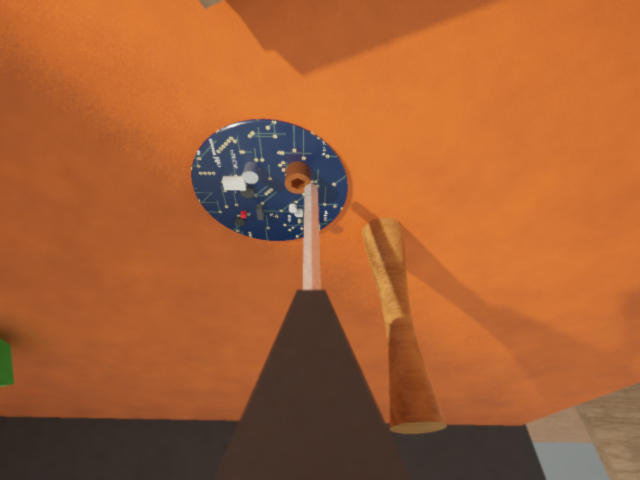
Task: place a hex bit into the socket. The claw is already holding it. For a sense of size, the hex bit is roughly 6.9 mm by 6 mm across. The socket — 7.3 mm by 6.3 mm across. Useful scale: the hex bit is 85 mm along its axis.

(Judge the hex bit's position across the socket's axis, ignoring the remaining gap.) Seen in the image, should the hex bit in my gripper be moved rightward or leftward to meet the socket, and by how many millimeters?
Leftward, 6.4 mm

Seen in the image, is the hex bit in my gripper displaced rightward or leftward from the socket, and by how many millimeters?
Rightward, 6.4 mm

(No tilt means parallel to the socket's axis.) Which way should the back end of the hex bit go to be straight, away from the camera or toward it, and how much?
Away from the camera, 8 degrees.

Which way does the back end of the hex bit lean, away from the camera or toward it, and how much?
Toward the camera, 8 degrees.

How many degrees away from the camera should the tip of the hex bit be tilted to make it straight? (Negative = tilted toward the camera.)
-8°
